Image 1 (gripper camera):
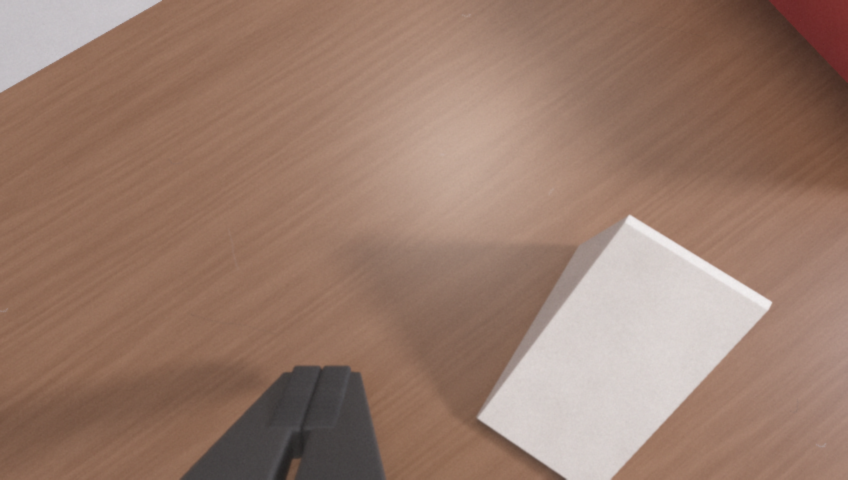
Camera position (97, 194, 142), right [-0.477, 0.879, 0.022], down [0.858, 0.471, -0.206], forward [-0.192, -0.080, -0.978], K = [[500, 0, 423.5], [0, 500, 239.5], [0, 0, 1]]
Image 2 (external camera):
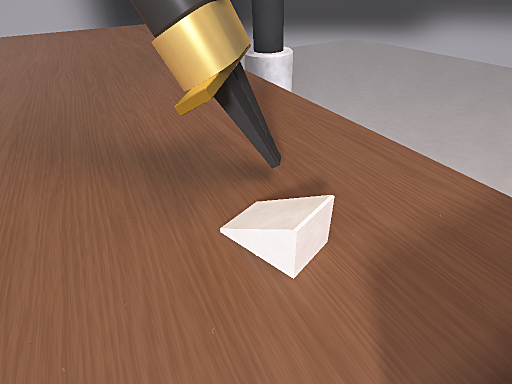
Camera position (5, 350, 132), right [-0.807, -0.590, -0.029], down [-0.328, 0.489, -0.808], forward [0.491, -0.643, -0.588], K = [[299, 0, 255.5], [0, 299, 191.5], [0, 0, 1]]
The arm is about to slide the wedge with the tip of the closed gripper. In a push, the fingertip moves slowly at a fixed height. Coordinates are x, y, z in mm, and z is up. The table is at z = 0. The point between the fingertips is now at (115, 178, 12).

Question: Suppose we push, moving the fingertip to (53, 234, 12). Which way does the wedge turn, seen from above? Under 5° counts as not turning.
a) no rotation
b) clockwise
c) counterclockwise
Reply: b

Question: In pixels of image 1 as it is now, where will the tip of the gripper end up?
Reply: (628, 268)

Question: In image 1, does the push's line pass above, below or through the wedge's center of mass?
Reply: Above it
